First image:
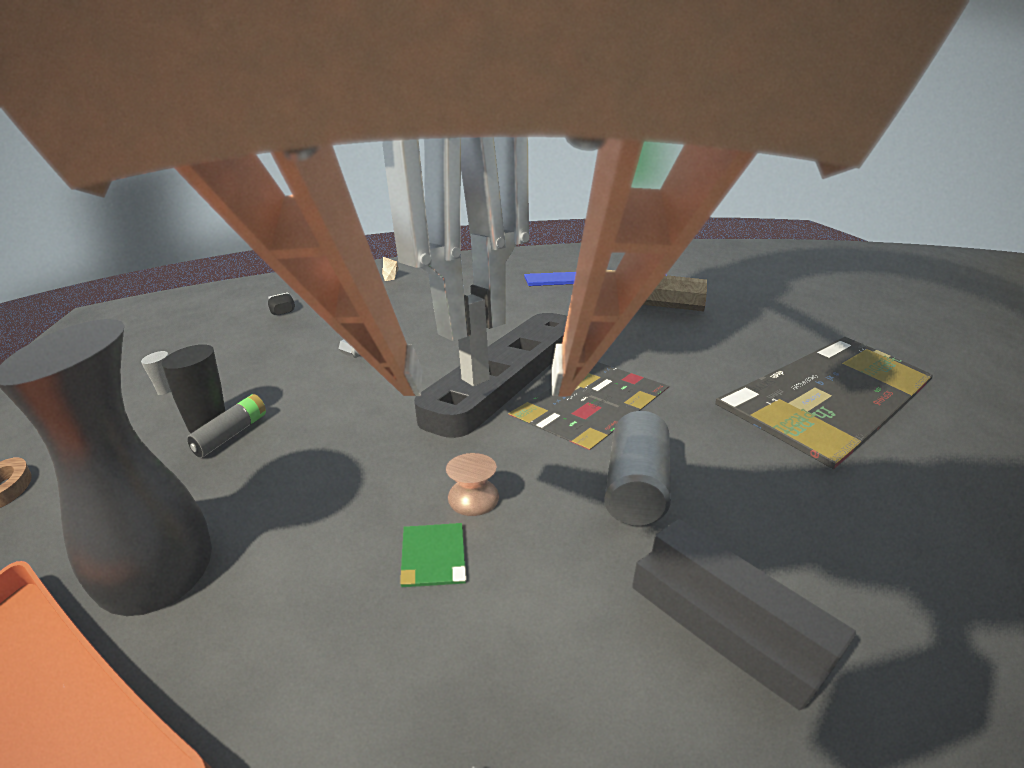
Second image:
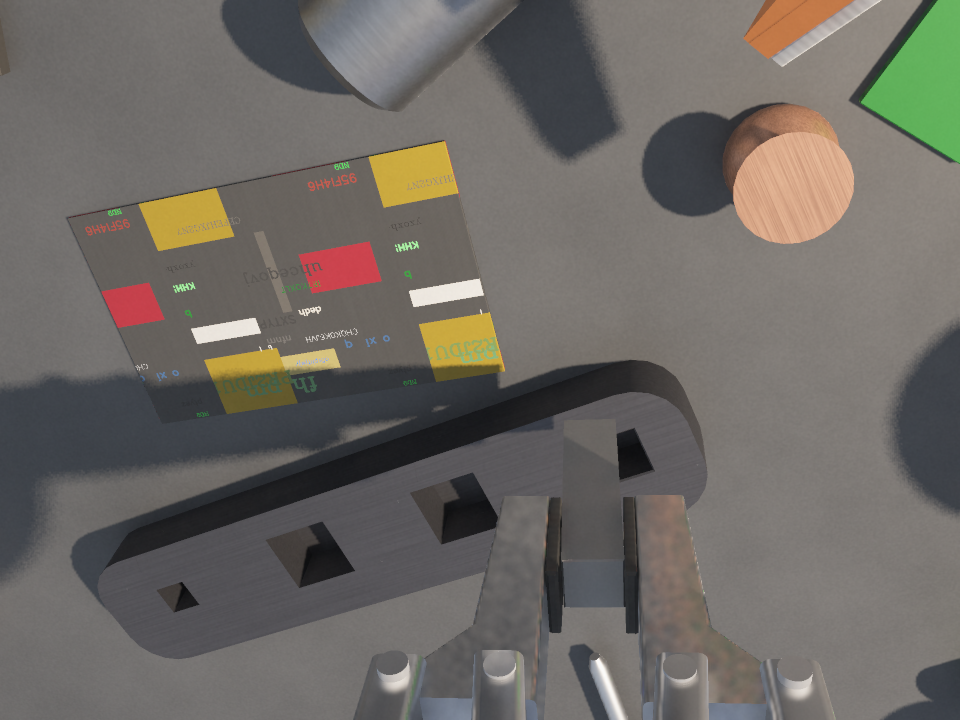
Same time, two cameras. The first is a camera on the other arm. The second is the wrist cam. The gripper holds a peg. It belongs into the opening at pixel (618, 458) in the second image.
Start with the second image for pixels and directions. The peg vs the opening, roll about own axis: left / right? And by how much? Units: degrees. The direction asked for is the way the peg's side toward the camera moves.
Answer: right, 21 degrees

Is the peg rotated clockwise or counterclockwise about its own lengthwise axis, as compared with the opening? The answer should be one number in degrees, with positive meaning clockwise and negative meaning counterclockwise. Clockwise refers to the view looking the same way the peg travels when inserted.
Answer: 21

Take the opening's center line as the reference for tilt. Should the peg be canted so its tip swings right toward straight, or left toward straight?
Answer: Right

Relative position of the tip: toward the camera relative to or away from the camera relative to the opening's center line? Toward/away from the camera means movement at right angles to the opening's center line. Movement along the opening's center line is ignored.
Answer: toward

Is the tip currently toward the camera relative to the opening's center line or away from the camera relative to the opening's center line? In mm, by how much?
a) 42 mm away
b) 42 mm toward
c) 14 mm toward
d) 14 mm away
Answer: c

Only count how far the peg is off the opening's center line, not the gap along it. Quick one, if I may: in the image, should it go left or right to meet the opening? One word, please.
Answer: right

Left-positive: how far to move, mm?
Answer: -6 mm
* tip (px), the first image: x=475, y=379
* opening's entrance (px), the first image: x=453, y=397
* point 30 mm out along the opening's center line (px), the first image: x=449, y=345
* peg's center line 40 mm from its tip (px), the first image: x=470, y=305
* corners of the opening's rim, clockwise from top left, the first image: x=437, y=399, x=450, y=390, x=468, y=395, x=455, y=404
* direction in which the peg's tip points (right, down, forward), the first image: [0.04, 0.87, 0.49]
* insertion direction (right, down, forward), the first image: [0.02, 0.89, 0.46]
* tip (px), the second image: x=590, y=440
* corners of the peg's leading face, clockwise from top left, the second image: x=563, y=419, x=615, y=418, x=616, y=460, x=566, y=462
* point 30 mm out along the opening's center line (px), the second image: x=618, y=547
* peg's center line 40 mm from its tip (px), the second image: x=593, y=571
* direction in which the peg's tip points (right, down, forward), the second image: [0.08, -0.48, 0.87]
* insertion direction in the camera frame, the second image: [0.11, -0.50, 0.86]
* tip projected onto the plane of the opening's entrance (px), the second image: x=591, y=403
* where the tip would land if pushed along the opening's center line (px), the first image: x=477, y=404
